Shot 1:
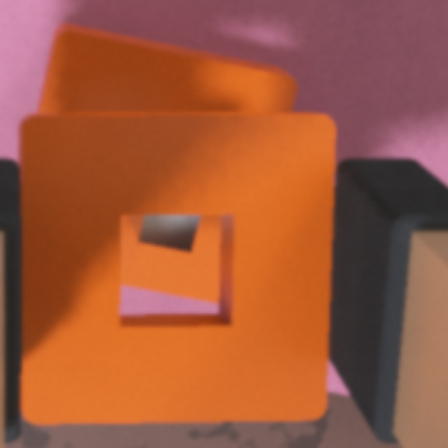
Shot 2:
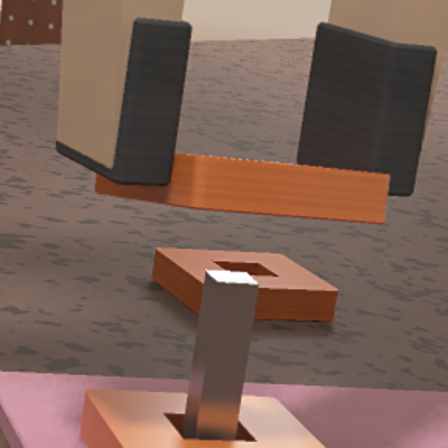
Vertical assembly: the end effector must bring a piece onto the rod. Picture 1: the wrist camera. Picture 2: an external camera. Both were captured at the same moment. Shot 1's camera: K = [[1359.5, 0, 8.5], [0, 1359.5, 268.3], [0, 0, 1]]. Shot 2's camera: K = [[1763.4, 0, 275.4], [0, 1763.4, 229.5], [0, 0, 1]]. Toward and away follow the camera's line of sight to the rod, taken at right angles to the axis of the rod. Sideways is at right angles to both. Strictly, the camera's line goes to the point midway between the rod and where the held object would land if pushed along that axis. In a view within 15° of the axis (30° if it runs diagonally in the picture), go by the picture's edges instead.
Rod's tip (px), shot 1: (171, 222)
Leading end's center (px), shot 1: (166, 260)
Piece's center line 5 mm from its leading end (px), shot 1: (174, 268)
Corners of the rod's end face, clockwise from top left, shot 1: (150, 190), (204, 201), (191, 253), (138, 242)
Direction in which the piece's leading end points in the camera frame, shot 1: [-0.04, -0.15, 0.99]
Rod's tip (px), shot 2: (232, 277)
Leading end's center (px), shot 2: (236, 208)
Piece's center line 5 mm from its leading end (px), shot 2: (240, 172)
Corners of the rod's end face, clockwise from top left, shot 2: (205, 270), (245, 272), (259, 284), (218, 281)
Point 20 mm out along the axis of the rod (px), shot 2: (253, 137)
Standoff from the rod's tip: 0.0101 m
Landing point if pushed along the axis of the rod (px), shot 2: (226, 279)
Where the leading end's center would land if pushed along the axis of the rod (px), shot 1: (156, 232)
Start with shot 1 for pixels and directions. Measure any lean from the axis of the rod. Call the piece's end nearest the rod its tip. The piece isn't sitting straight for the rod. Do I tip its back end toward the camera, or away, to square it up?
Away
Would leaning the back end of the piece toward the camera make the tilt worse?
Yes
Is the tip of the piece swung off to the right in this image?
No.
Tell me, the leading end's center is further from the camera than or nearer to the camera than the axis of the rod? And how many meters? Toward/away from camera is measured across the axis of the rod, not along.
Further, 0.0005 m
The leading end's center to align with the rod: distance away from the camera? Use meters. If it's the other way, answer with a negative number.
-0.0005
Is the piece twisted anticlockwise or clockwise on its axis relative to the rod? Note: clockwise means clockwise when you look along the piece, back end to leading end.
Anticlockwise
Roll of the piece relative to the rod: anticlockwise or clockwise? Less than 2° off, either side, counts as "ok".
Anticlockwise
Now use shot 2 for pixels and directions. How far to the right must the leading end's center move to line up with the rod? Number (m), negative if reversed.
0.0008
